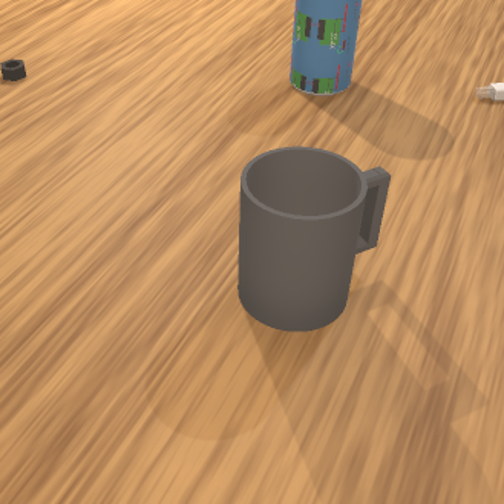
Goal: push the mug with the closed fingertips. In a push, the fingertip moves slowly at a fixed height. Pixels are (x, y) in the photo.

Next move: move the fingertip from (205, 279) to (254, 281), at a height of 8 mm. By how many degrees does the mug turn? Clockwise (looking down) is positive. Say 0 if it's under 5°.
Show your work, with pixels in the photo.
In the photo, it goes mostly right.
The center of mass is at (304, 244). Projected to the push's height, it's at (300, 279).
The push's line passes through the center of mass.
Pushing right, through the center of mass, slides it with almost no turn.
Answer: 0
